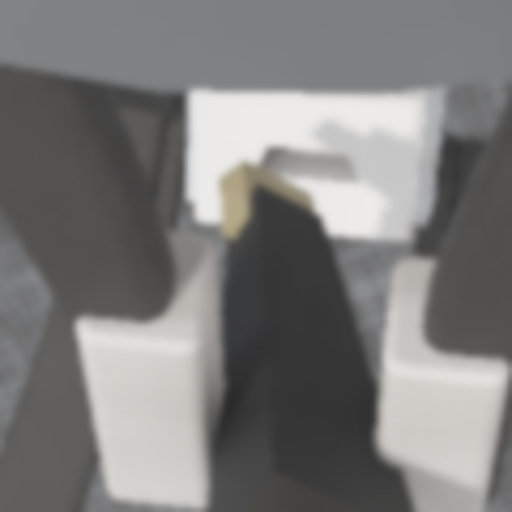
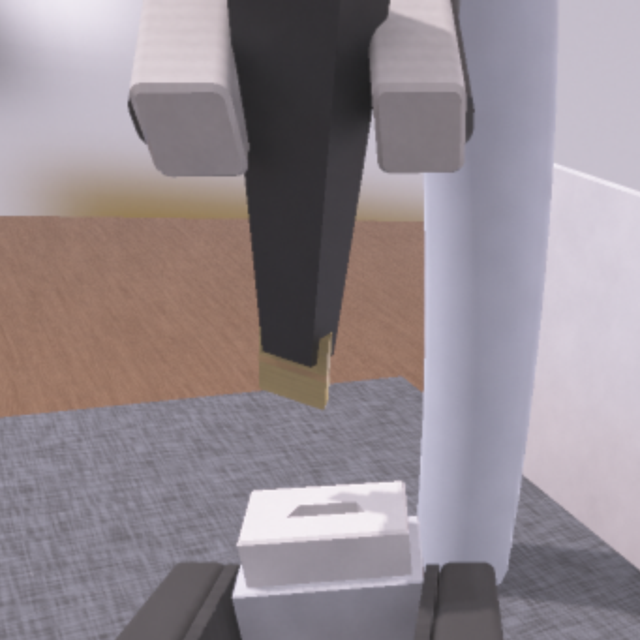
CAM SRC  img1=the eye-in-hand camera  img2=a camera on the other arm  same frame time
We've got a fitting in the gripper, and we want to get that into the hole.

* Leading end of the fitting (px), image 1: [270, 186]
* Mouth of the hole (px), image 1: [306, 163]
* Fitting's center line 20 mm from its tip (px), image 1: [287, 332]
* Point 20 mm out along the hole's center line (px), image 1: [283, 280]
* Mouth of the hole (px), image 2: [326, 509]
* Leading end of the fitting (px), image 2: [297, 396]
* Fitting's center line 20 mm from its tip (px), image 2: [302, 216]
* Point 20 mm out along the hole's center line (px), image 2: [303, 347]
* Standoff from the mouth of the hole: 13.0 mm
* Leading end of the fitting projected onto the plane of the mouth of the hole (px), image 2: [312, 493]
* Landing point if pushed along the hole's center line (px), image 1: [286, 114]

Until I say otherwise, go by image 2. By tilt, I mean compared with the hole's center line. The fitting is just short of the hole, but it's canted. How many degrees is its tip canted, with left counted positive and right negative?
+9.5°

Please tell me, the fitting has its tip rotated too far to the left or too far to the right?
Too far to the left.

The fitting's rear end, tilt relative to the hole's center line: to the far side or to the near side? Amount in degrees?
5.1° to the near side

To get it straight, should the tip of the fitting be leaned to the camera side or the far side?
Lean it 5.1° to the camera side.

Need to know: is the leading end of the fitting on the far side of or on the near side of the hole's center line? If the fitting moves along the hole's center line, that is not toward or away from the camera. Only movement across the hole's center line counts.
Far side

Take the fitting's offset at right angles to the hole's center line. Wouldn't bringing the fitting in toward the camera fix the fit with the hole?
Yes

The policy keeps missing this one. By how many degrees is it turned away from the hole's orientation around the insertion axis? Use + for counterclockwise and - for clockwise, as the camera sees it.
-27.6°

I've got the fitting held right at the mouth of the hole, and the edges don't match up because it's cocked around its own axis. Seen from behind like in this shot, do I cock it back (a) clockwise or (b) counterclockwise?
b

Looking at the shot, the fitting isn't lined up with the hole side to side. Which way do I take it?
Right

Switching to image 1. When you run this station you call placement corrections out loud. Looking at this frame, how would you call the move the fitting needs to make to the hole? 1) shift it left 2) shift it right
2

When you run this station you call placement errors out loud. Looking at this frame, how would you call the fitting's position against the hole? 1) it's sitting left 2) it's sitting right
1
